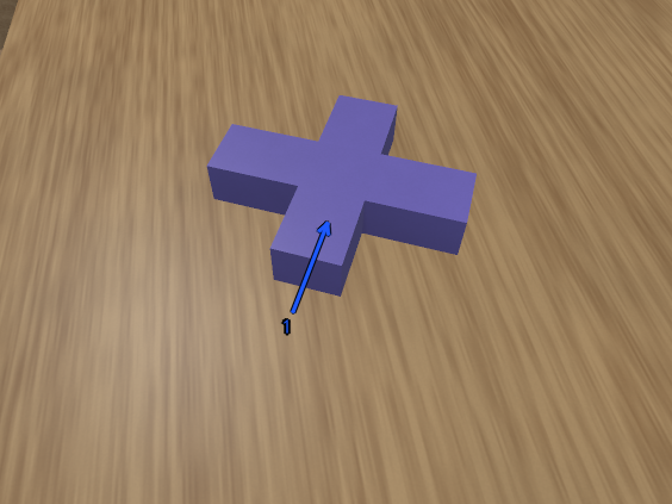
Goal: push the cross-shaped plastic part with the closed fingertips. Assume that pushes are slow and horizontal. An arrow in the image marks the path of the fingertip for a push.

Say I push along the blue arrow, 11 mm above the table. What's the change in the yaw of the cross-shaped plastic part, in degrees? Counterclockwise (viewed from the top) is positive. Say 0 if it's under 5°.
0
